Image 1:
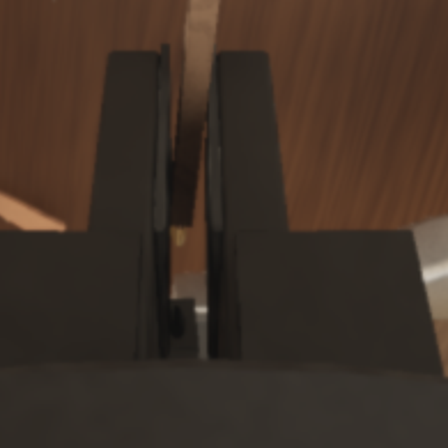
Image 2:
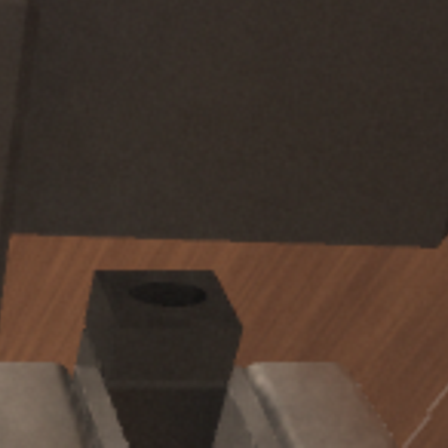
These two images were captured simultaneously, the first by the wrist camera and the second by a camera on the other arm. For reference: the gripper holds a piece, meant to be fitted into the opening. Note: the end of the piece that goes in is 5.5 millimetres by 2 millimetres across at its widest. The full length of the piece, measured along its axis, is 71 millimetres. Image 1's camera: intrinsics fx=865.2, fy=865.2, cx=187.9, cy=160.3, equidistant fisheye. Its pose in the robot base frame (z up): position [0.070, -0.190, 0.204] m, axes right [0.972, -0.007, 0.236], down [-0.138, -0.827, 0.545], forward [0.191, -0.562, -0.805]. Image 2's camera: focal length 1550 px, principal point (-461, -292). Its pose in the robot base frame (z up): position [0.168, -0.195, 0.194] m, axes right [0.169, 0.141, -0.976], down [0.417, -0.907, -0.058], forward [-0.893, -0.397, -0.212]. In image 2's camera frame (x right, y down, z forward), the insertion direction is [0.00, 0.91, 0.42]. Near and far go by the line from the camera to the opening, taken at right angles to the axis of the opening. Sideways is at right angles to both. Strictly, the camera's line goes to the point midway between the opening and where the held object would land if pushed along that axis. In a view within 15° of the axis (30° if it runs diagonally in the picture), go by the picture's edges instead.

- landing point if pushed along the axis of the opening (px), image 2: (254, 298)
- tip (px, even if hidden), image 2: (285, 179)
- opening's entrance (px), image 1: (176, 322)
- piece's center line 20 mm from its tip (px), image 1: (190, 116)
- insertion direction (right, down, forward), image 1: [-0.03, 0.74, 0.67]
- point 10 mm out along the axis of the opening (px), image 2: (191, 194)
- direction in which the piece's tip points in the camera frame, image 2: [-0.04, 0.88, 0.47]
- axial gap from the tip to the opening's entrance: 12 mm
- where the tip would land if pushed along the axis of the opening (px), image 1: (177, 287)
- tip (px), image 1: (178, 232)
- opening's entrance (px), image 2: (168, 294)
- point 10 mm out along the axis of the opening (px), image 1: (177, 277)
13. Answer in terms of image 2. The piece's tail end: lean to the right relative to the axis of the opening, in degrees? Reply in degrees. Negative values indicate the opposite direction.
4
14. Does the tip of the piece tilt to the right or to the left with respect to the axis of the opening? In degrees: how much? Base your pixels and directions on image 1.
left, 3°
